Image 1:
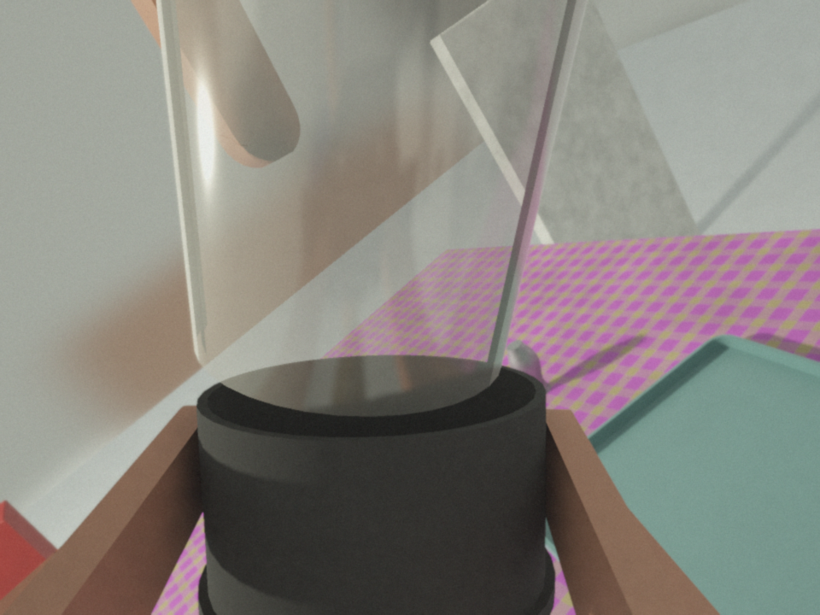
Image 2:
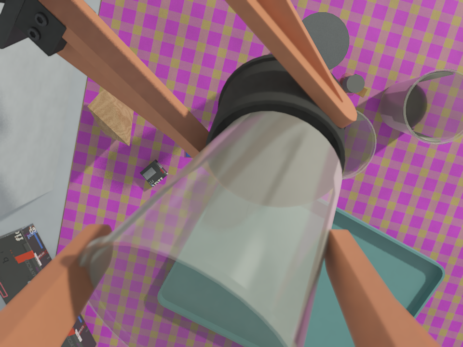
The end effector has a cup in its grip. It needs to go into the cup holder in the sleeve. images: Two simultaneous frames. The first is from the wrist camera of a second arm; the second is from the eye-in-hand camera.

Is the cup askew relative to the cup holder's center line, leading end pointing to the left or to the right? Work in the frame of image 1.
left
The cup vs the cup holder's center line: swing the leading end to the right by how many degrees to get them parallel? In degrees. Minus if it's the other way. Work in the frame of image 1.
5
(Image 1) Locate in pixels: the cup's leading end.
[351, 342]
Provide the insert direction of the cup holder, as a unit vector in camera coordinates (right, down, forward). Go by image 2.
[0.19, -0.68, 0.71]
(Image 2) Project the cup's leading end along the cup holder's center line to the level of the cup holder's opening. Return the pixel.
[279, 156]
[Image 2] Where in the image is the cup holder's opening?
[272, 160]
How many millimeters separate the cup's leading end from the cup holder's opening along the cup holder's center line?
7 mm
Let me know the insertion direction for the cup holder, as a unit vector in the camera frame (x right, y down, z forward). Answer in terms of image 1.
[0.02, 0.99, 0.13]
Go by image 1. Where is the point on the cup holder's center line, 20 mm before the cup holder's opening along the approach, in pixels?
[369, 257]
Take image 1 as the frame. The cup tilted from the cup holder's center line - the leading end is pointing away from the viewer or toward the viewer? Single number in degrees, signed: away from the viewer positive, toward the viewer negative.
13
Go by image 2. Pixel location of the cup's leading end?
[276, 168]
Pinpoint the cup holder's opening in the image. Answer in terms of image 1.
[373, 387]
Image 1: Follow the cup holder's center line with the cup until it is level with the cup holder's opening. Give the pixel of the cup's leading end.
[353, 387]
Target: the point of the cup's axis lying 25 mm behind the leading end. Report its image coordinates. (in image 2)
[250, 214]
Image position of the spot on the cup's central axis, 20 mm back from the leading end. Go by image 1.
[360, 213]
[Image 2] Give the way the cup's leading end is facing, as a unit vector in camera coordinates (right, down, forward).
[0.42, -0.58, 0.70]
